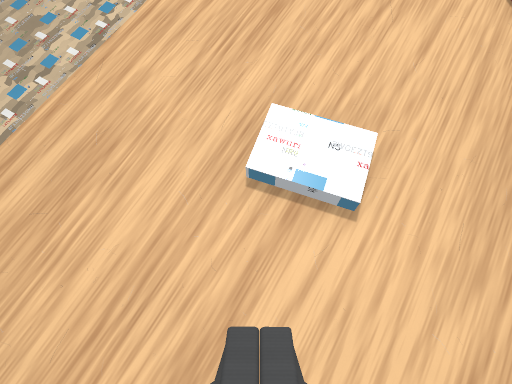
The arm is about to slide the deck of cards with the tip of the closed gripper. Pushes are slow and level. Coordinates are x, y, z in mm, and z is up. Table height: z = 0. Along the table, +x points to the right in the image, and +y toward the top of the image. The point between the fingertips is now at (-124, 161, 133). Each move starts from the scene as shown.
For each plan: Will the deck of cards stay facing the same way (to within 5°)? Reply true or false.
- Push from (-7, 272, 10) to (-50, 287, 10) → true
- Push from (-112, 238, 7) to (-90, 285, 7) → true
